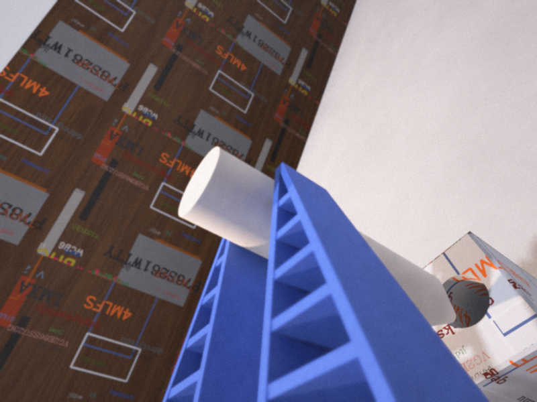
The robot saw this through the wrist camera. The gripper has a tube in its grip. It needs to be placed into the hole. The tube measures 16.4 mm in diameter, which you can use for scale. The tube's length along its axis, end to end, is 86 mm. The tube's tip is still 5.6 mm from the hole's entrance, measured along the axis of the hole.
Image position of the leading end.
[449, 316]

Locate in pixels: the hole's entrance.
[461, 300]

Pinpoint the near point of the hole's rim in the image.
[486, 313]

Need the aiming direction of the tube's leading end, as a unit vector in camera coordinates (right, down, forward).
[0.80, 0.45, 0.39]

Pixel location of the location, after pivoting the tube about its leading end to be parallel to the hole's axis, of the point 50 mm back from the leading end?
[327, 250]

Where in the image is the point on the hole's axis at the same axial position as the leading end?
[450, 294]

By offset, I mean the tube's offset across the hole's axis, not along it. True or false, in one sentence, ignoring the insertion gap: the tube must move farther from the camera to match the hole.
True, it must move farther from the camera.

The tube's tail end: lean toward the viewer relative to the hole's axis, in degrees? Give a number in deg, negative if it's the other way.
-0.1

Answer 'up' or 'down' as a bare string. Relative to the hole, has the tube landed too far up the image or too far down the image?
down

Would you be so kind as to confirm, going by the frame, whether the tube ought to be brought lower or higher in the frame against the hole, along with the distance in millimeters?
Higher, 6.1 mm
